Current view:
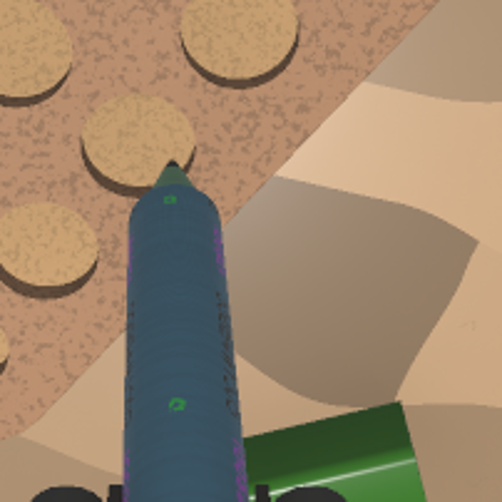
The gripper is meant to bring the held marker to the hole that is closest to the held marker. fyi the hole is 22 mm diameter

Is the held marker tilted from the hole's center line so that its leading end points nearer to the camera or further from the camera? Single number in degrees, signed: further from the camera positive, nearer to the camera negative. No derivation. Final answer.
-1
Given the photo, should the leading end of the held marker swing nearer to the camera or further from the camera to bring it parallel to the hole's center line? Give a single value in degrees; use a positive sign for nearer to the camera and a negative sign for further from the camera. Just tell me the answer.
-1
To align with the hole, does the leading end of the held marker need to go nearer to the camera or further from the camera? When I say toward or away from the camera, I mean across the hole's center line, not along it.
Nearer
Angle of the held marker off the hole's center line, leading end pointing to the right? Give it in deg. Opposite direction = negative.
-1
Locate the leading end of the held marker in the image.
(172, 163)
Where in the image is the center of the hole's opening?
(138, 146)
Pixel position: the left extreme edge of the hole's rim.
(80, 144)
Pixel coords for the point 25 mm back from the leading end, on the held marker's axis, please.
(174, 226)
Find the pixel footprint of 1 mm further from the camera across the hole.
4.8
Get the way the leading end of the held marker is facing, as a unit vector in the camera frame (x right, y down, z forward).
[-0.03, -0.44, 0.90]
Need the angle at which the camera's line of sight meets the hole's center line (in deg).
25
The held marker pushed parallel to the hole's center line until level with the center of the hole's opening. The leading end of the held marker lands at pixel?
(172, 163)
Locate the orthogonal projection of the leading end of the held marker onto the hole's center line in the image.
(138, 147)
